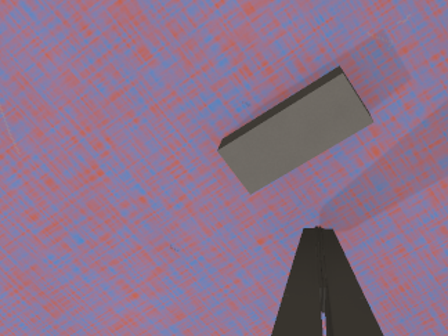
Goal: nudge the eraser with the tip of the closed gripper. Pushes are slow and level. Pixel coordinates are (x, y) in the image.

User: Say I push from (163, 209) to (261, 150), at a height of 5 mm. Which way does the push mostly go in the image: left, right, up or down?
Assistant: right

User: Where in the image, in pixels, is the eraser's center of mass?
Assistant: (294, 131)

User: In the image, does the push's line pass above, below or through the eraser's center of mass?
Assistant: Through it

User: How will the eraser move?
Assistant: It slides along with almost no turn.
